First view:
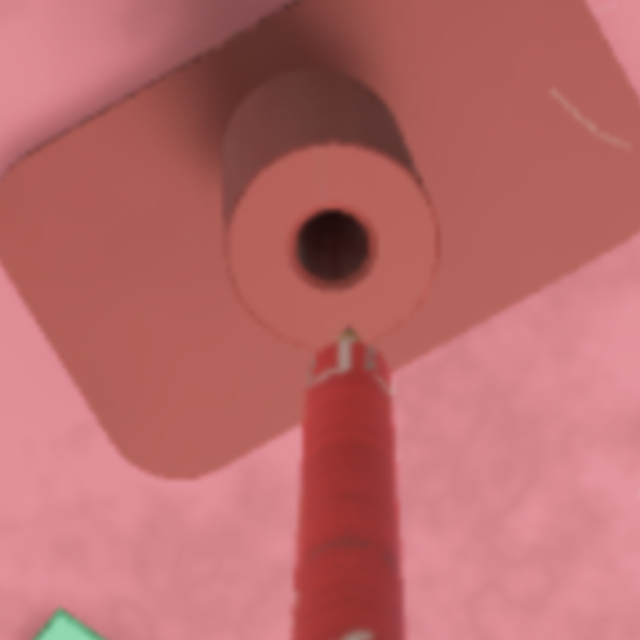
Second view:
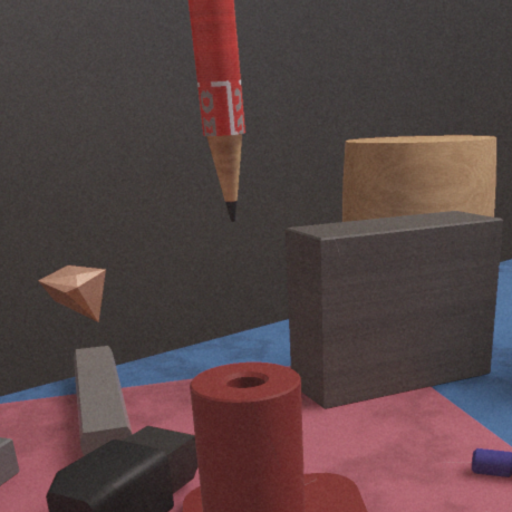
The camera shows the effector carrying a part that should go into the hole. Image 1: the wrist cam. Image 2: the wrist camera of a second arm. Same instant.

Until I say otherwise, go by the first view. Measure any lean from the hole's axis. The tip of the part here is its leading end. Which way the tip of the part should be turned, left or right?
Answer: It should be turned to the left.
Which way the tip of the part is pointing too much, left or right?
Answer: It points too much to the right.
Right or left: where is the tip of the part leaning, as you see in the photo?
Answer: right
